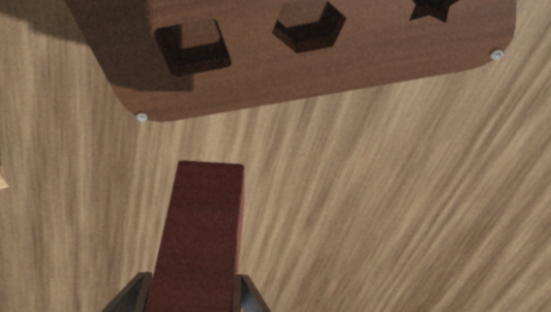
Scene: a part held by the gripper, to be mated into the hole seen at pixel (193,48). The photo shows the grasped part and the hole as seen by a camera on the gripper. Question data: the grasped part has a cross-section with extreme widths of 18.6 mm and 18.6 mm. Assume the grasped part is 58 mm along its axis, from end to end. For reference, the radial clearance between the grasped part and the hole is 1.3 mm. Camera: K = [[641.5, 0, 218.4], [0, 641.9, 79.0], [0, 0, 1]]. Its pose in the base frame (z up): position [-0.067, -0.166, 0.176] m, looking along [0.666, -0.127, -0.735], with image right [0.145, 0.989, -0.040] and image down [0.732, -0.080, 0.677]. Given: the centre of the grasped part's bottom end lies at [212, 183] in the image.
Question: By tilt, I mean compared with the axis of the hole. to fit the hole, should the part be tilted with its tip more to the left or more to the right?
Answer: left

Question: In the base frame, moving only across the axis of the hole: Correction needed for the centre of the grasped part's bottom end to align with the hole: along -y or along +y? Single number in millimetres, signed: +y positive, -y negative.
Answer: -6.2

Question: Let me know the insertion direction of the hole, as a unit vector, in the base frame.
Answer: [0.00, 0.00, -1.00]

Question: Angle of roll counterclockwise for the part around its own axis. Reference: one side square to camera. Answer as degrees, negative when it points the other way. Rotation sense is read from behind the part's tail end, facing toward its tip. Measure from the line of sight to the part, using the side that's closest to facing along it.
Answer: 7

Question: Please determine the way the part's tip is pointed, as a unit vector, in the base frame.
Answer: [0.10, 0.05, -0.99]

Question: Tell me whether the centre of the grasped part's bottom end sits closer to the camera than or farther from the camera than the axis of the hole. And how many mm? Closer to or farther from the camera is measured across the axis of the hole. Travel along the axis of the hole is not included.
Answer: 12.1 mm farther

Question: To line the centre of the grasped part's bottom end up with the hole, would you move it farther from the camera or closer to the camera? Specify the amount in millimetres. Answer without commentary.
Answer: 12.1 mm closer

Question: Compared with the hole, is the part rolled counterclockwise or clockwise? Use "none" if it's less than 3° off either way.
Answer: clockwise

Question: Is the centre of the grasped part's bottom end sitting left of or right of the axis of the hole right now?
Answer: right

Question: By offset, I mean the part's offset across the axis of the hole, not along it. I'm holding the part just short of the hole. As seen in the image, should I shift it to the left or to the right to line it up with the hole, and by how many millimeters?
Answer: To the left, 9.1 mm

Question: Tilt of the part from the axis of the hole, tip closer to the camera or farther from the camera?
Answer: farther

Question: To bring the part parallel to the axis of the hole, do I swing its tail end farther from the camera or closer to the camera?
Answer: farther
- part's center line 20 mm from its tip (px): [203, 240]
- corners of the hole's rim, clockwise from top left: [151, 29], [215, 16], [233, 66], [172, 77]
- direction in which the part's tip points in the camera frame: [0.11, -0.60, 0.79]
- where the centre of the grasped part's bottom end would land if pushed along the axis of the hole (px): [218, 78]
